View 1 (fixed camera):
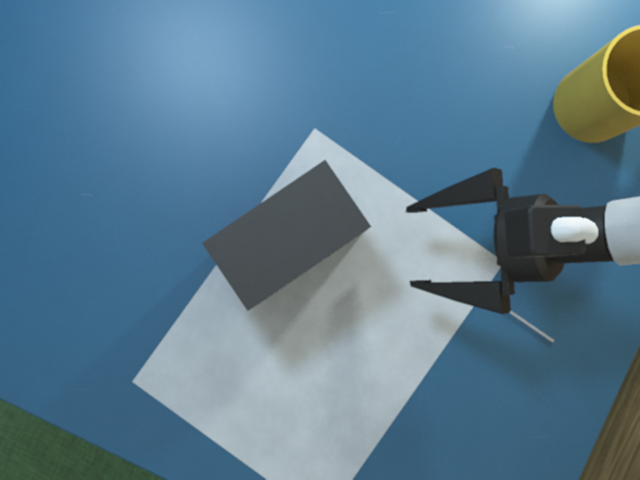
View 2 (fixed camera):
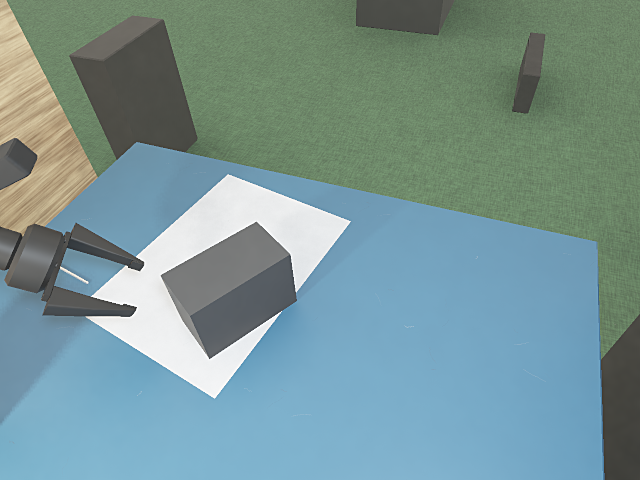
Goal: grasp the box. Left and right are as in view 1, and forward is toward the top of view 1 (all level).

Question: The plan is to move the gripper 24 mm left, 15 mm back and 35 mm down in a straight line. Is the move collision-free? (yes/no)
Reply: yes
